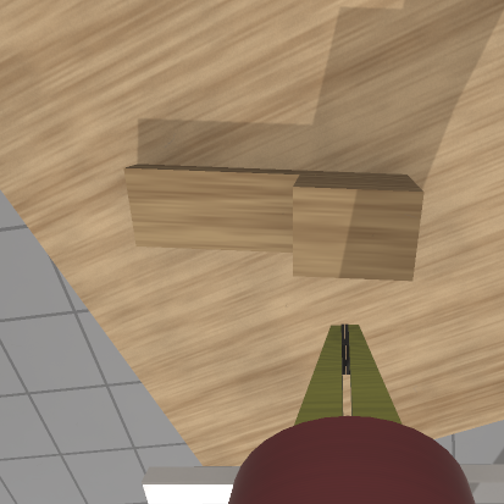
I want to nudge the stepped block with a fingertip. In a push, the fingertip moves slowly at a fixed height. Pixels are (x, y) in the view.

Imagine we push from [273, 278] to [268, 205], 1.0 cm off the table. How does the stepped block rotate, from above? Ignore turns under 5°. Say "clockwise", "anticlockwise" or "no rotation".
clockwise
